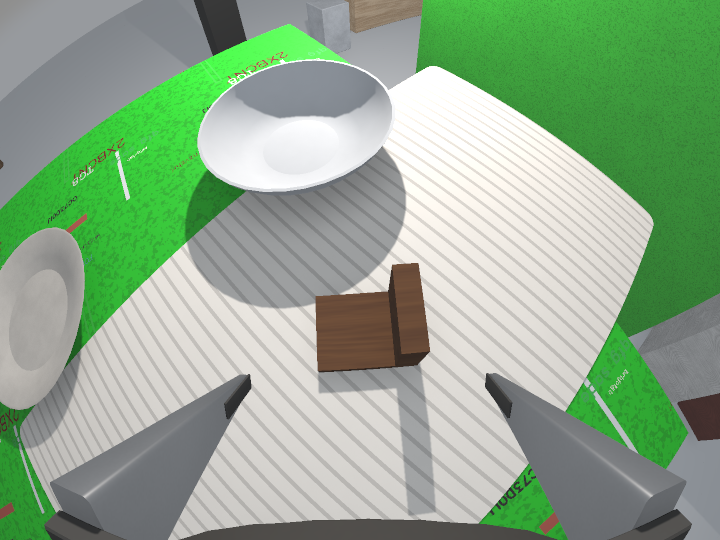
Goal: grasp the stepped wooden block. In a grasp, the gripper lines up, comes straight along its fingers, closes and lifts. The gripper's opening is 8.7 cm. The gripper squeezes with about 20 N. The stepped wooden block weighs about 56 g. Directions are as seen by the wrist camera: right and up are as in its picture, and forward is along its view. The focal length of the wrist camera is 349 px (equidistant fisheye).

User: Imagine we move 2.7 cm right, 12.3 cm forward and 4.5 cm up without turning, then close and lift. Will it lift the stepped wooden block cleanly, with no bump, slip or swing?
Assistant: Yes

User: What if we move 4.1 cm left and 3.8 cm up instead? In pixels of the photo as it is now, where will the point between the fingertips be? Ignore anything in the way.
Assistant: [253, 279]

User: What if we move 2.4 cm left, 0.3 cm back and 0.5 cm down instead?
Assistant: [300, 398]
